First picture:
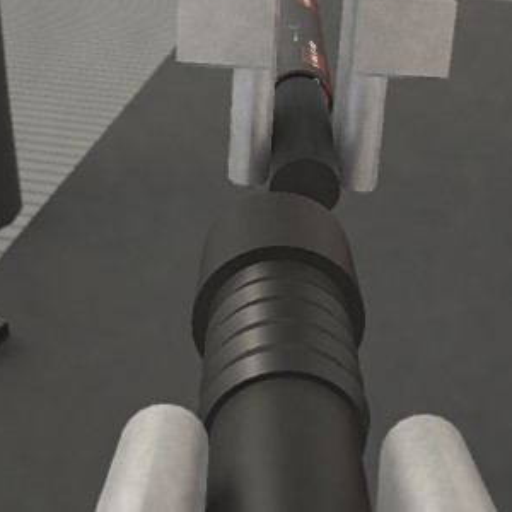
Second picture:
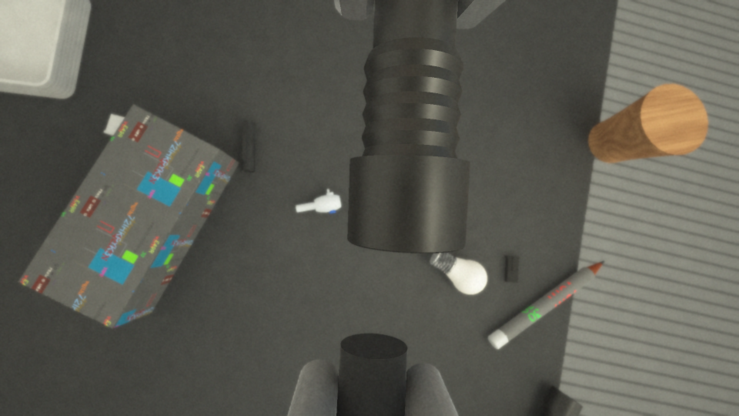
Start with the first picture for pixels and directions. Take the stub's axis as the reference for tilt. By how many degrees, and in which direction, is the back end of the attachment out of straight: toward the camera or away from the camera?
6°, toward the camera
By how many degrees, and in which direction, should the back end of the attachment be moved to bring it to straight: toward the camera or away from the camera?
6°, away from the camera
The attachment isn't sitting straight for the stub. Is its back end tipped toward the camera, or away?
Toward
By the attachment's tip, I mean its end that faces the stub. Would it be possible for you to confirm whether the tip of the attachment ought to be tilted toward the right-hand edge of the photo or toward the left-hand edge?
It ought to be tilted toward the right-hand edge.
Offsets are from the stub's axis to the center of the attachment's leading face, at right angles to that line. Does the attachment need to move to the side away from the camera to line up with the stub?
Yes
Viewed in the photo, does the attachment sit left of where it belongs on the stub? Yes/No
Yes
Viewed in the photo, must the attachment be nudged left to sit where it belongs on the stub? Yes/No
No
